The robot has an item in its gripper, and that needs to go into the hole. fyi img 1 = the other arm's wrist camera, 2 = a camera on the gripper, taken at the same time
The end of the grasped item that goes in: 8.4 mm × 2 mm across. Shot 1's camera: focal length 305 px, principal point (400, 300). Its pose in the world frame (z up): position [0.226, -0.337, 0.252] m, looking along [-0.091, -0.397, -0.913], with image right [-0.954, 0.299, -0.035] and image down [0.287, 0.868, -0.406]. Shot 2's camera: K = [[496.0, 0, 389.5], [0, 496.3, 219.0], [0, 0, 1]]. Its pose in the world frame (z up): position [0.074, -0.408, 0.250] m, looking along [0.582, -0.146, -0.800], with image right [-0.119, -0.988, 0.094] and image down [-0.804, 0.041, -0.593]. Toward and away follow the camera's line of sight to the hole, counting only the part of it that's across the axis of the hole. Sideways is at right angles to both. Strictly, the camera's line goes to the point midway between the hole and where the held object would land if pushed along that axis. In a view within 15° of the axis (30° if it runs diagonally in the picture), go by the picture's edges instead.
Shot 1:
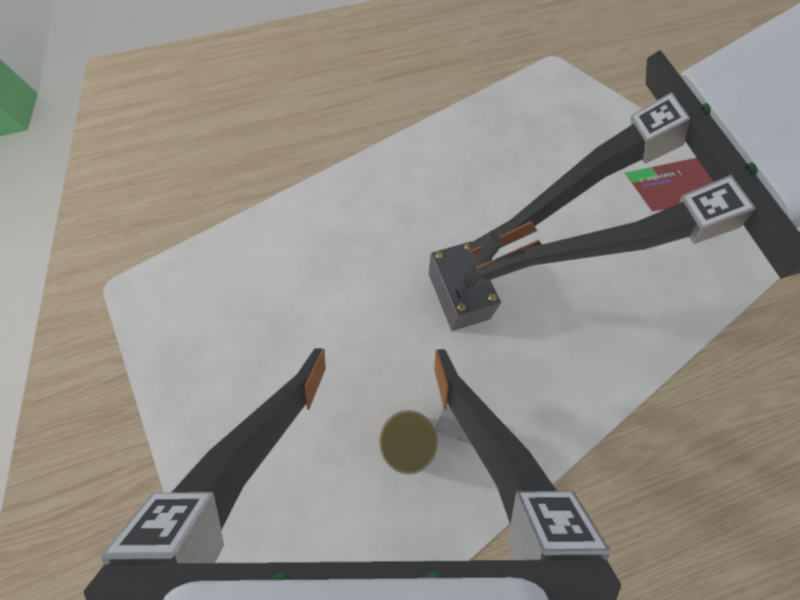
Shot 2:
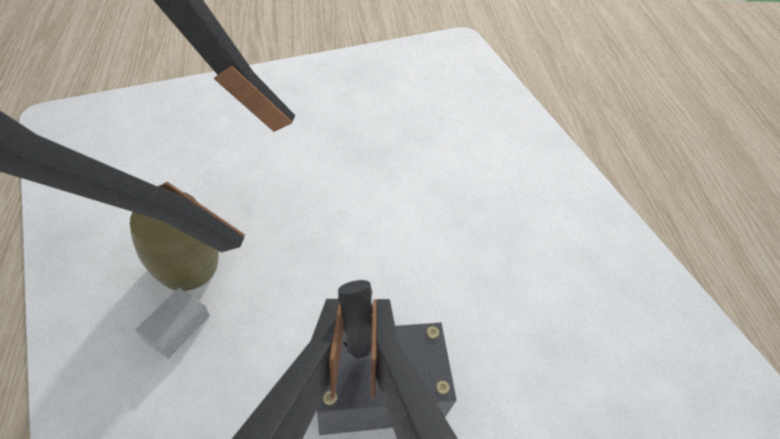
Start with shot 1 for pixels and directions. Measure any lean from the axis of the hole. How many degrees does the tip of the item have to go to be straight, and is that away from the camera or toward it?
2°, toward the camera

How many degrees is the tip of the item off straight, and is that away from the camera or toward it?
2°, away from the camera

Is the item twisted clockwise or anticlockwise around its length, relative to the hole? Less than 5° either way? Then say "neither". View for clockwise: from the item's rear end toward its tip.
Anticlockwise

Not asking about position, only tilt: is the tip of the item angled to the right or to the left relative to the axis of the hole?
Left

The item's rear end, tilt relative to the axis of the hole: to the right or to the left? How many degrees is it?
Right, 5°

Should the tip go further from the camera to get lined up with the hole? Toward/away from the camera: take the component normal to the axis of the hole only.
No

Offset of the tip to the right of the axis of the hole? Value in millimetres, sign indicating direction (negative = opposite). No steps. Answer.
4

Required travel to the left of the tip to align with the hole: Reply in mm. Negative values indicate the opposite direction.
4
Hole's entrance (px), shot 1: (458, 293)
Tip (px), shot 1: (466, 285)
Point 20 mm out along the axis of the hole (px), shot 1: (462, 281)
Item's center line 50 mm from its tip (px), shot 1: (485, 254)
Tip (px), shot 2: (361, 356)
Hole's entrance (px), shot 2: (353, 344)
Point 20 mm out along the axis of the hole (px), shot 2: (354, 325)
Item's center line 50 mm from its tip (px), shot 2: (356, 310)
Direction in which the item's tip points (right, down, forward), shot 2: [-0.01, 0.55, 0.83]
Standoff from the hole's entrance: 3 mm
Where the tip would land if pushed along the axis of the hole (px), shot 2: (361, 358)
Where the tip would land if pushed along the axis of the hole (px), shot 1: (465, 287)

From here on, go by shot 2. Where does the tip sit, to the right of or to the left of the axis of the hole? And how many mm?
Right, 4 mm
